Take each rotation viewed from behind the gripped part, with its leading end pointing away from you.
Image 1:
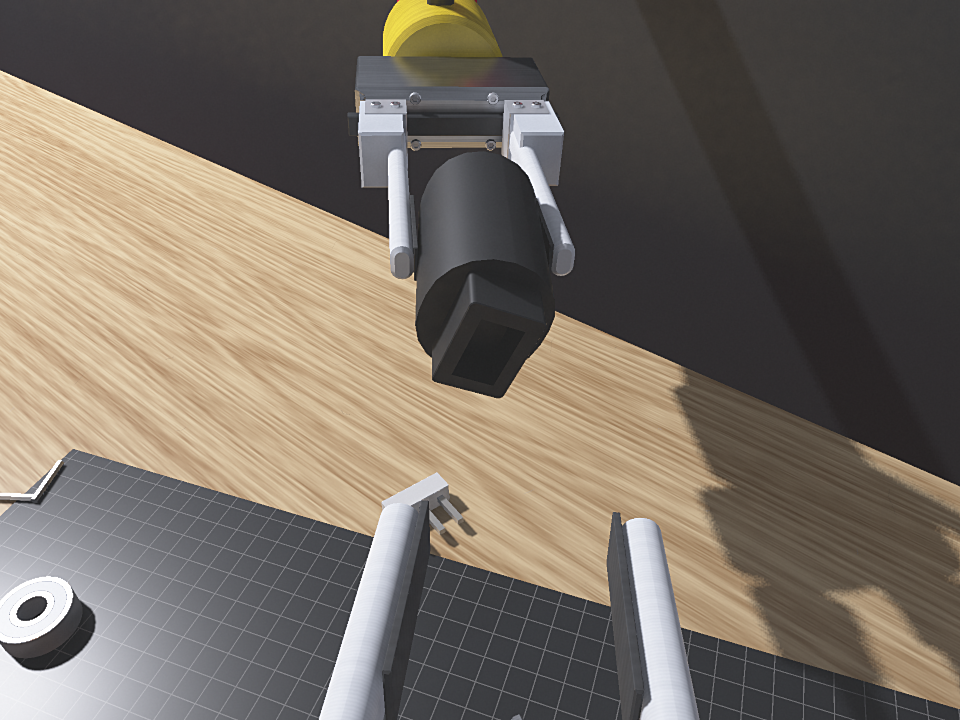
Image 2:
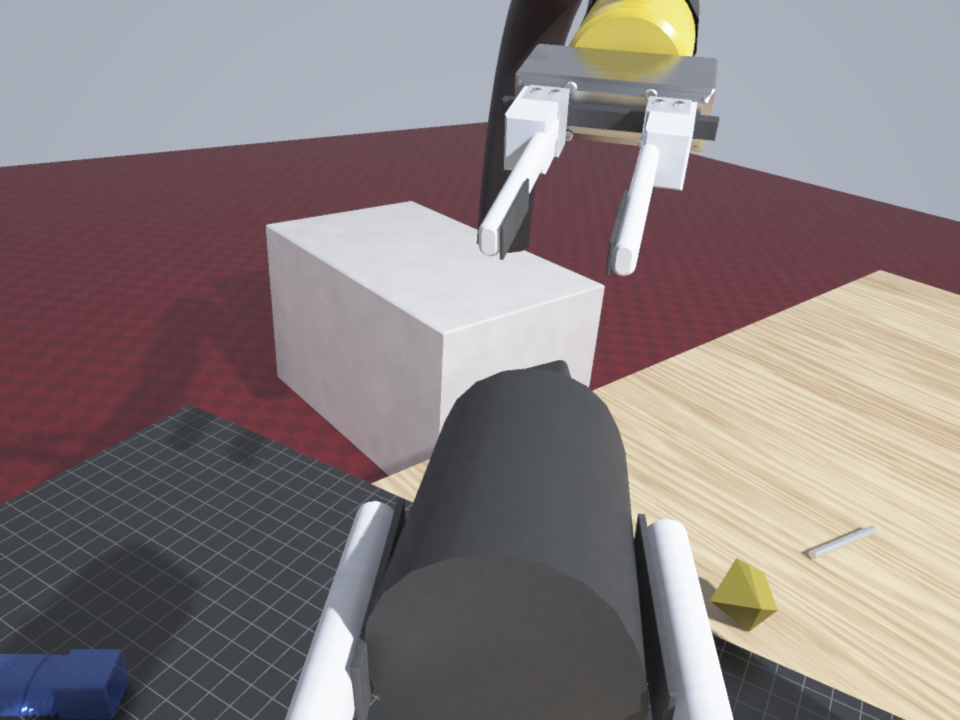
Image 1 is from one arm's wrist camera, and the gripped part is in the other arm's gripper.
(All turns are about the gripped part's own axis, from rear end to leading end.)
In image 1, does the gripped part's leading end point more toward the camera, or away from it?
Toward

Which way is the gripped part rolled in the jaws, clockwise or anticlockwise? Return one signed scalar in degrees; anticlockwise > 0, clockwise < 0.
20

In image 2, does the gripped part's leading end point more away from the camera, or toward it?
Away
